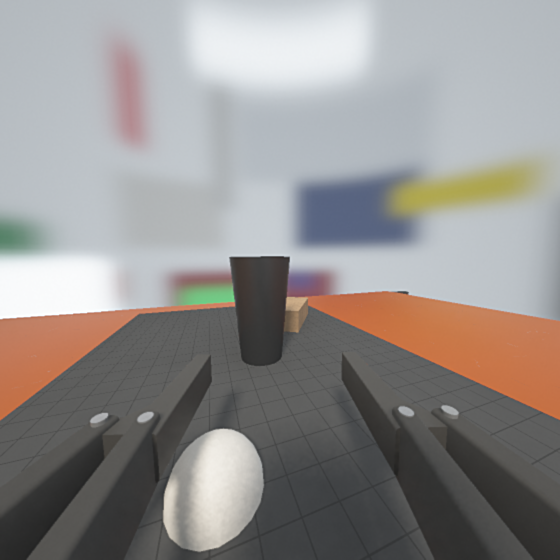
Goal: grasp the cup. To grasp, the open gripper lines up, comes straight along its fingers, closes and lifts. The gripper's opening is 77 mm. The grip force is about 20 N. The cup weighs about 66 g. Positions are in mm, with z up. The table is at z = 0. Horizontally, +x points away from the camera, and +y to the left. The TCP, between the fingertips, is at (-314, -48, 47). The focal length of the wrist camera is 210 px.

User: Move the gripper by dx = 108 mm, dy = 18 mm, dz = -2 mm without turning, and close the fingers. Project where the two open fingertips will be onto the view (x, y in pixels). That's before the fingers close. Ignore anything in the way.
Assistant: (227, 319) and (296, 318)

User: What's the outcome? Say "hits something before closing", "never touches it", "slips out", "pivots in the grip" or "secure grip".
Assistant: secure grip

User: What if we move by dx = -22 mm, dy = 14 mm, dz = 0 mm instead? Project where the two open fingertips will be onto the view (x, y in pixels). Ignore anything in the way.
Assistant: (167, 392) and (326, 389)
